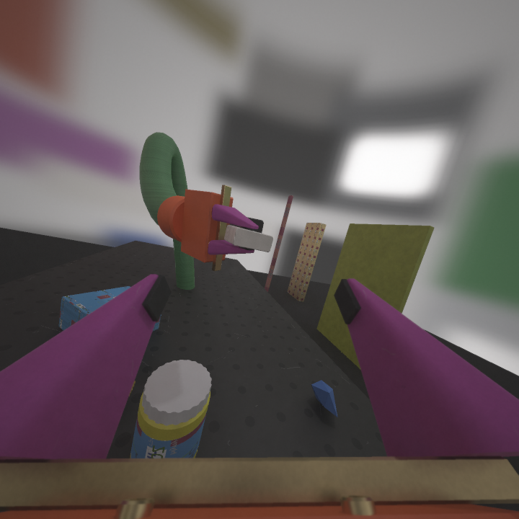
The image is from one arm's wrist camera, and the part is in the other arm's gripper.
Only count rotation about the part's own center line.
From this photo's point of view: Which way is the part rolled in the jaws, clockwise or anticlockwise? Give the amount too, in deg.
Clockwise, 6 degrees

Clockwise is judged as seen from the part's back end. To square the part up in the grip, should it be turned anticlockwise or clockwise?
Clockwise
